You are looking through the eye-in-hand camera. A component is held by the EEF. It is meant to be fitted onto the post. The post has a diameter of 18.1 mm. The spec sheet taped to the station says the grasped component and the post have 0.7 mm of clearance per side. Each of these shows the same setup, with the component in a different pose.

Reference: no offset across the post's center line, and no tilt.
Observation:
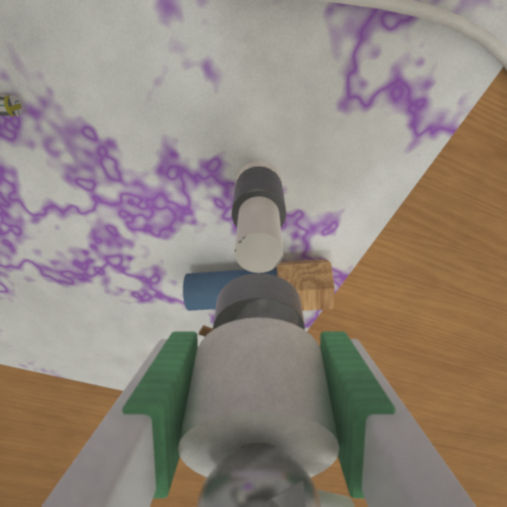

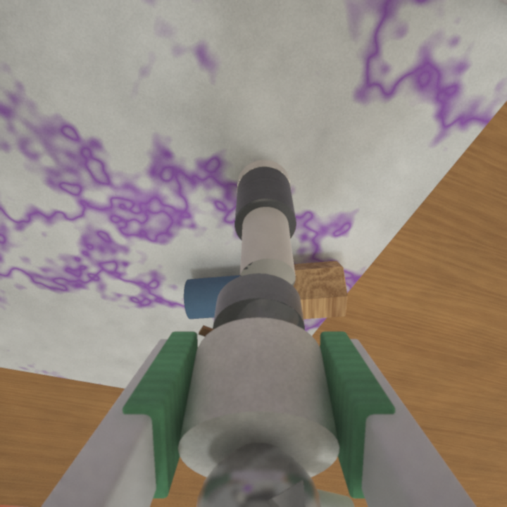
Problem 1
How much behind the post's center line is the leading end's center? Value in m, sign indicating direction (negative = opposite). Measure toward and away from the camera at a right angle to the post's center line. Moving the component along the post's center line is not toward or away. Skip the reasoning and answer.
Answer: 0.0007

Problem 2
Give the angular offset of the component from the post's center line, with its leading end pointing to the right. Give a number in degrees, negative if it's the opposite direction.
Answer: 0

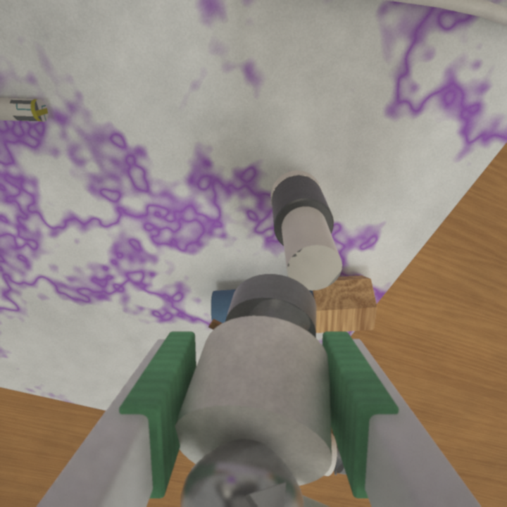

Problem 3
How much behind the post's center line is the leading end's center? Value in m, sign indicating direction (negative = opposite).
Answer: 0.0020

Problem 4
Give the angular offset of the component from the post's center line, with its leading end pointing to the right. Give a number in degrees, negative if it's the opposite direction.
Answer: 9

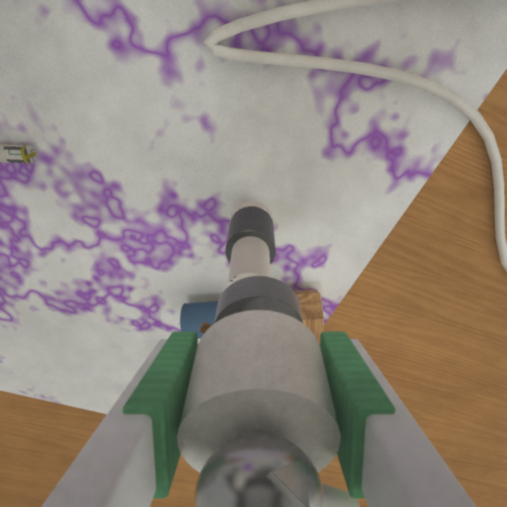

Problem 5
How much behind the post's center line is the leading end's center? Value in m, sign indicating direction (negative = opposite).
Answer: -0.0149

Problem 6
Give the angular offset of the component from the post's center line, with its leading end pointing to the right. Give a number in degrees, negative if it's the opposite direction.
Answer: 0
